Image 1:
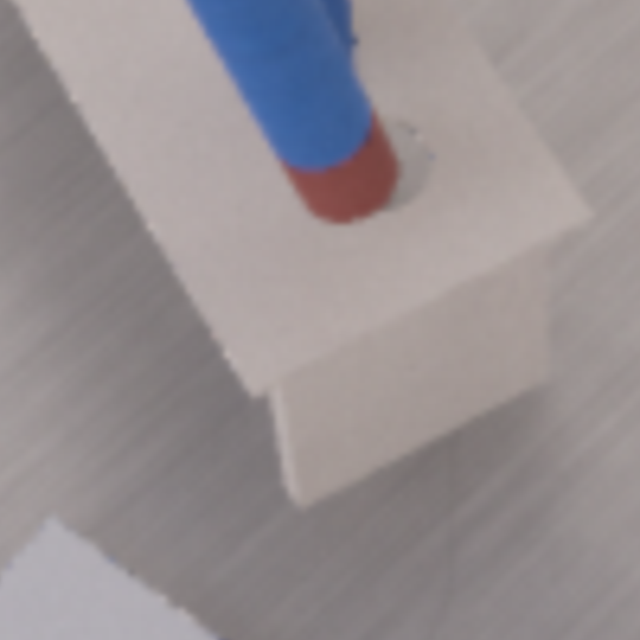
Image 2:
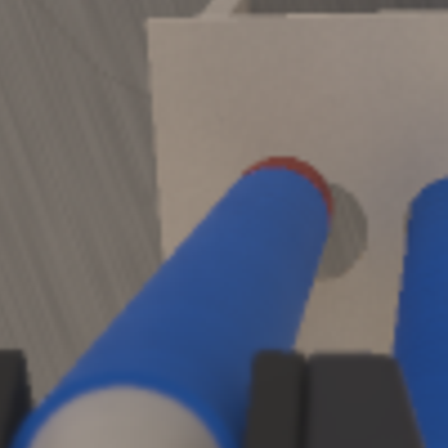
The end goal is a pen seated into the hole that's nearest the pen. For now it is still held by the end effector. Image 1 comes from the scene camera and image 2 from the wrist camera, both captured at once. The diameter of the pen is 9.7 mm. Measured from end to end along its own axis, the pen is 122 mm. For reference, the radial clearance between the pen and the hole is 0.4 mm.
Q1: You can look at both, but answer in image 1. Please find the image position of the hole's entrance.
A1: (375, 163)
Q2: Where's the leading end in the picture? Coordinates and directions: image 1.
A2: (350, 179)
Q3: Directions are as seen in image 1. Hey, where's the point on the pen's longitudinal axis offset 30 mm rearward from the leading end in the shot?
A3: (266, 24)
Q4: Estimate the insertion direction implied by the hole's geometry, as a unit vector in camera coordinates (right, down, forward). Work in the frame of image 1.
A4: [0.00, 0.48, 0.88]
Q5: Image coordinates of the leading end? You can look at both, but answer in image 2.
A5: (282, 206)
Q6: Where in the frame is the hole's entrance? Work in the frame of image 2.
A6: (314, 231)
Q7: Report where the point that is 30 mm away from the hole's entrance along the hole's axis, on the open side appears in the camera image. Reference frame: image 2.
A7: (281, 345)
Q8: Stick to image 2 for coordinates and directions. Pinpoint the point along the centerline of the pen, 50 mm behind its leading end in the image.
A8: (234, 291)
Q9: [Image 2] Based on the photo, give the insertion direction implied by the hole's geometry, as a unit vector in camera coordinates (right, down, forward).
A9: [0.04, -0.28, 0.96]
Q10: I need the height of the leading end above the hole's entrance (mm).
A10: 4 mm
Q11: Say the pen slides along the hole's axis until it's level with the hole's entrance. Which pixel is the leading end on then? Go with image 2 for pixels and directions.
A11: (287, 193)
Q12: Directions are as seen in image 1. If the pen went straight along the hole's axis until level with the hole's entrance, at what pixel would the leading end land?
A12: (352, 201)
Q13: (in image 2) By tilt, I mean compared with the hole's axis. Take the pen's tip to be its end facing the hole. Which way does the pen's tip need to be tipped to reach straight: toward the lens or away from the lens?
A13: Toward the lens, by 10.8°.
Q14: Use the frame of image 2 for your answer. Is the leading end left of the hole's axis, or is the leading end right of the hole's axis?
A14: Left
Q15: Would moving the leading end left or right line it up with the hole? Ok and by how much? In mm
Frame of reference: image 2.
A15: Right, 4 mm
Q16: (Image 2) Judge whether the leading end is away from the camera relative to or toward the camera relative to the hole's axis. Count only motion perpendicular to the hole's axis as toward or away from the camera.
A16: Toward
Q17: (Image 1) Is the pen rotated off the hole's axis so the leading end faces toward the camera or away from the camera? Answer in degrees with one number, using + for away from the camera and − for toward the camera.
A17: +1.9
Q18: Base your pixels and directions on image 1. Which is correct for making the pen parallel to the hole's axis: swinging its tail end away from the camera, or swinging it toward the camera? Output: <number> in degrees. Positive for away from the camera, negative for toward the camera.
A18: +1.9
